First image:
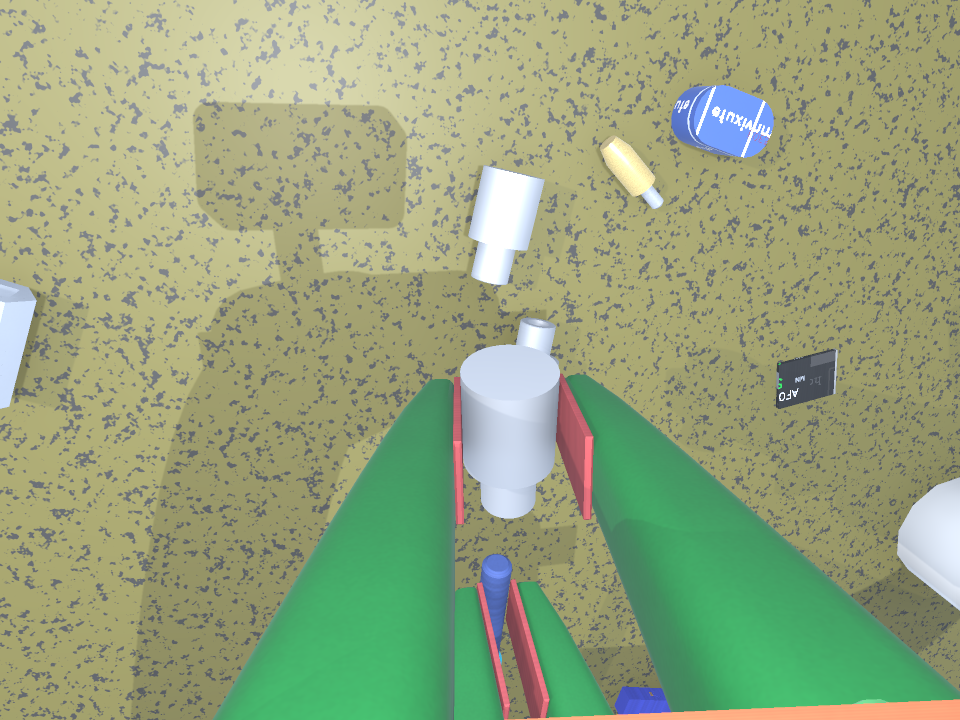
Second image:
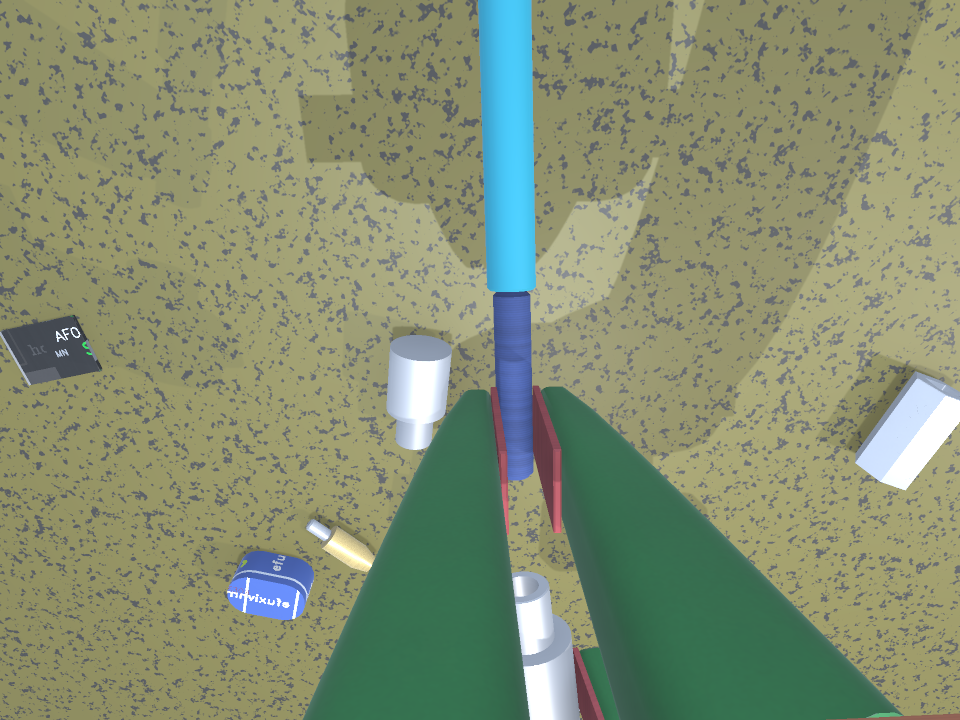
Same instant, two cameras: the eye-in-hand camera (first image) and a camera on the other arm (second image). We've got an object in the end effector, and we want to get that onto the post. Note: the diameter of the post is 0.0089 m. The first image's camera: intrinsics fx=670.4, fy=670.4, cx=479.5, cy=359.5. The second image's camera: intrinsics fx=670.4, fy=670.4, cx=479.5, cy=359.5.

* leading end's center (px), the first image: (508, 499)
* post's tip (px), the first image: (497, 562)
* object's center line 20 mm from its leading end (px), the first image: (508, 441)
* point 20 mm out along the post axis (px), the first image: (504, 515)
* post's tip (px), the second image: (515, 475)
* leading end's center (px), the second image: (520, 586)
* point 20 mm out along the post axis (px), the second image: (517, 548)
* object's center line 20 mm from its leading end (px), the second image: (528, 653)
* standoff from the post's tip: 29 mm
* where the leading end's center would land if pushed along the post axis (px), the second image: (518, 479)
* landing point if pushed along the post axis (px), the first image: (498, 570)
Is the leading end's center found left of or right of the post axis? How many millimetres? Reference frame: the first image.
1 mm right
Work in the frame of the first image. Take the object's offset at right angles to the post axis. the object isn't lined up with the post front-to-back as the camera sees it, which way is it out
forward, toward the camera
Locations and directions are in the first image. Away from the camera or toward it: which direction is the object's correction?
Away from the camera.
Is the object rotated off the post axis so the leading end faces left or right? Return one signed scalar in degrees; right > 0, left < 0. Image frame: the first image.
5
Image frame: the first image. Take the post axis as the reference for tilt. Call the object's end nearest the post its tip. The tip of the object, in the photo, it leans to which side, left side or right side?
right
